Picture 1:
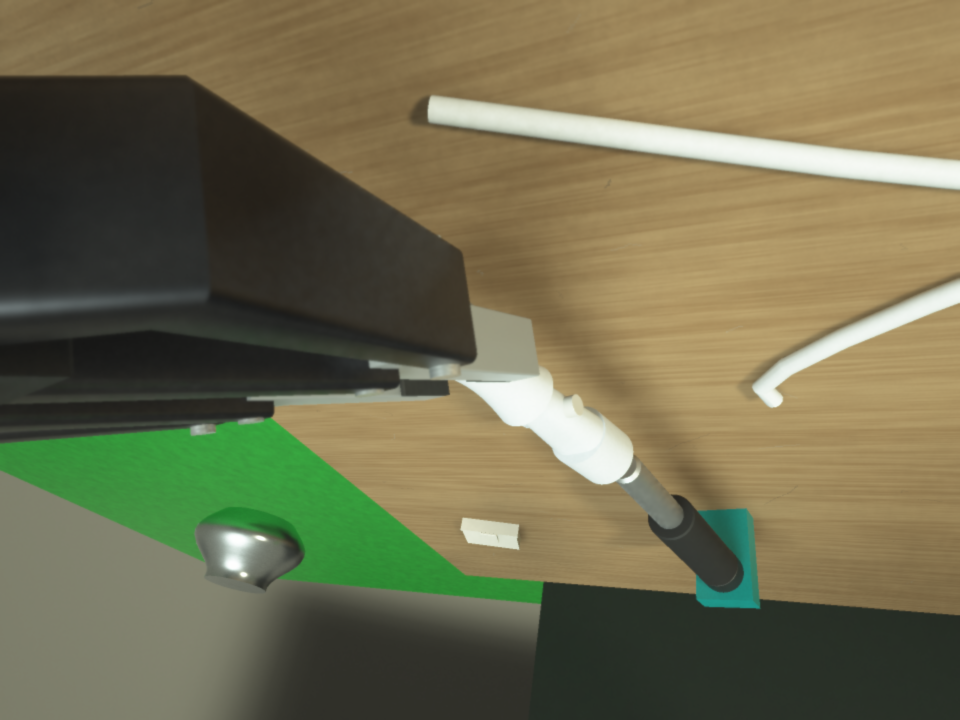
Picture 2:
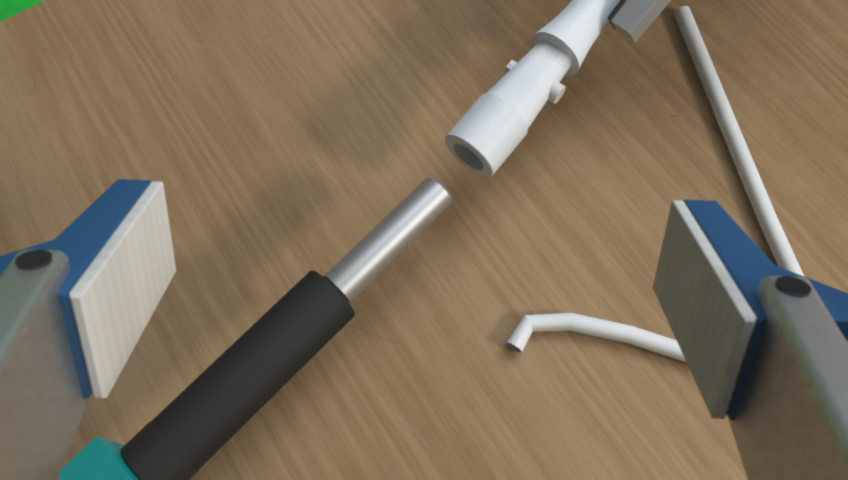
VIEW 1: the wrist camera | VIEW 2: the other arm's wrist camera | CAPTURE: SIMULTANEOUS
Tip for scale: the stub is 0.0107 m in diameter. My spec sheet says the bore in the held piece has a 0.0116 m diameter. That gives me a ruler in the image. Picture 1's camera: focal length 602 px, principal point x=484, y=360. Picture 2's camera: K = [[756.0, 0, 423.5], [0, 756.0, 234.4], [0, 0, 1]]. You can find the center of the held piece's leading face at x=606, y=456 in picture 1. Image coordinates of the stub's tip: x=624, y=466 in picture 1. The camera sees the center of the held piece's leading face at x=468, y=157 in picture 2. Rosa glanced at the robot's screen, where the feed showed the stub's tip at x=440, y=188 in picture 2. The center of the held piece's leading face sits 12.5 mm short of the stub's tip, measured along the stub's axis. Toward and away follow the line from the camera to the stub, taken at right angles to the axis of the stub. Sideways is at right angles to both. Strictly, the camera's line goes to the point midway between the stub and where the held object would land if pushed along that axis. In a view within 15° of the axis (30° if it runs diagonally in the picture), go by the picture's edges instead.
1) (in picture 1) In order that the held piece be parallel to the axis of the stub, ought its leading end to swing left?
yes

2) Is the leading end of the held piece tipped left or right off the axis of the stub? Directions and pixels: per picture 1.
right

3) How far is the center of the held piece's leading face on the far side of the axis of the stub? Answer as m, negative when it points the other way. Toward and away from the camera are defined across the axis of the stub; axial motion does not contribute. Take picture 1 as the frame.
-0.0014

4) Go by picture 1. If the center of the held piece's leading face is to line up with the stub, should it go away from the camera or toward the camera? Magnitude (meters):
away, 0.0014 m

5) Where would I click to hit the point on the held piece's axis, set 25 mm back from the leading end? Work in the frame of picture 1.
x=563, y=424

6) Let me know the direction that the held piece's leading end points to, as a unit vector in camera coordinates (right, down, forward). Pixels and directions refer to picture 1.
[0.62, 0.47, 0.63]

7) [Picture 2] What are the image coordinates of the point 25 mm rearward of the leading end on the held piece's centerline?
x=517, y=98

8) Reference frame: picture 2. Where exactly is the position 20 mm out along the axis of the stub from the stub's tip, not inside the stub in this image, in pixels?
x=485, y=145

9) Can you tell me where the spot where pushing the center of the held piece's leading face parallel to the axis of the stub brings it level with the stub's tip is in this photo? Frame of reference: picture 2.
x=439, y=184

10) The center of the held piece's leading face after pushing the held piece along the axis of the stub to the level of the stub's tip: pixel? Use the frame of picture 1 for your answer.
x=622, y=473
